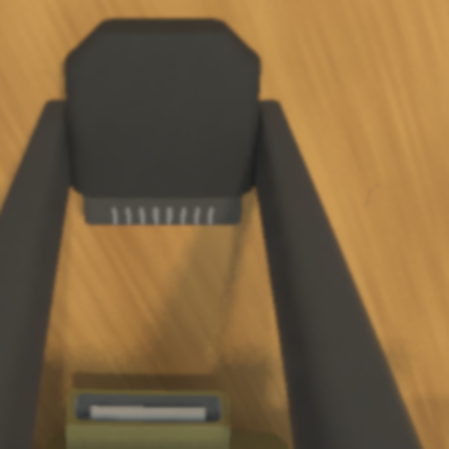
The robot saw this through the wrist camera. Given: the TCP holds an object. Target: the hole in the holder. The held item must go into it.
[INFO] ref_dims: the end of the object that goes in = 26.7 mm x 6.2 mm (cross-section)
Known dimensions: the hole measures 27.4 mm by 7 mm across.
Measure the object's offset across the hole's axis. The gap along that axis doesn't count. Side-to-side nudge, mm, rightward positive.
-0.9 mm
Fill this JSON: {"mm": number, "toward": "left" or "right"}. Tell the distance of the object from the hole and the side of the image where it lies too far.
{"mm": 0.9, "toward": "right"}
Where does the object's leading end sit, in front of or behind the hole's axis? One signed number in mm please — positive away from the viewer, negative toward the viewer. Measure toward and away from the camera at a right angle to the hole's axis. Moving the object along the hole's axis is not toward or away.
10.7
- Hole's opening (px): (148, 408)
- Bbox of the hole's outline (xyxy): [74, 393, 221, 422]
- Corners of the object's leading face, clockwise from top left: (86, 204), (239, 204), (241, 226), (83, 226)
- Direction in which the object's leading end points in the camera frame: [0.00, 0.92, 0.40]
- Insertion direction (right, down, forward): [-0.04, 0.92, 0.40]
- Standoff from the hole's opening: 38.0 mm
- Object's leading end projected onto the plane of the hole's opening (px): (154, 368)
